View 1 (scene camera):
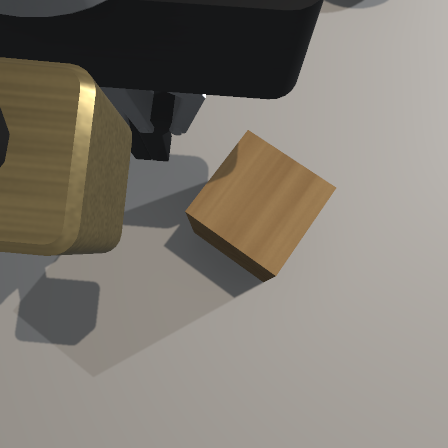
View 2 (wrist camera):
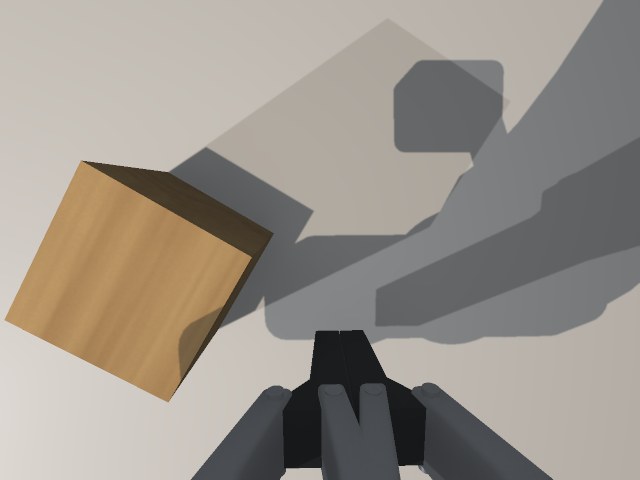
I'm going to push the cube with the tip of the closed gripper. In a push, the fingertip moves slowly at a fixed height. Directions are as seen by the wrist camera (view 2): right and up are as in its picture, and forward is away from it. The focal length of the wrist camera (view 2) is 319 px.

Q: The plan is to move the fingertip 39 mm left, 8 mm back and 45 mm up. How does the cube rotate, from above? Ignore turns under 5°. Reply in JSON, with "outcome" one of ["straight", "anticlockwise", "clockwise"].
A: {"outcome": "anticlockwise"}

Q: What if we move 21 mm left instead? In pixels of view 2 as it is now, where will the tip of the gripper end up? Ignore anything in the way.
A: [285, 349]
